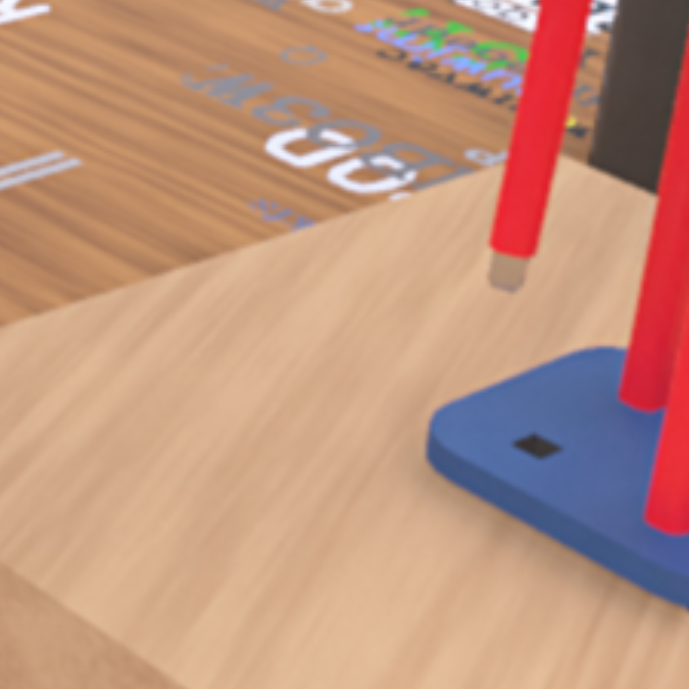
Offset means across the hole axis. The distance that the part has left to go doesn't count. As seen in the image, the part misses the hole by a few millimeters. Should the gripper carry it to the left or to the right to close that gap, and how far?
To the right, 7.6 mm
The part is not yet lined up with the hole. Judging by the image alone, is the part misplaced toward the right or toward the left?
Toward the left
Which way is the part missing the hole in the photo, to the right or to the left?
It's missing it to the left.
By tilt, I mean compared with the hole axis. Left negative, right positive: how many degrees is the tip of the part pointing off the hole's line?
-2°
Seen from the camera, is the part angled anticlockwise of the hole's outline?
Yes
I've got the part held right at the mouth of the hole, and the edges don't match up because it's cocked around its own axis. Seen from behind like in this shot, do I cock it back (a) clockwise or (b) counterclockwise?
a
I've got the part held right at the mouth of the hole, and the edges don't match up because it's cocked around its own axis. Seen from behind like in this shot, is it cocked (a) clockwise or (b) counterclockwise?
b
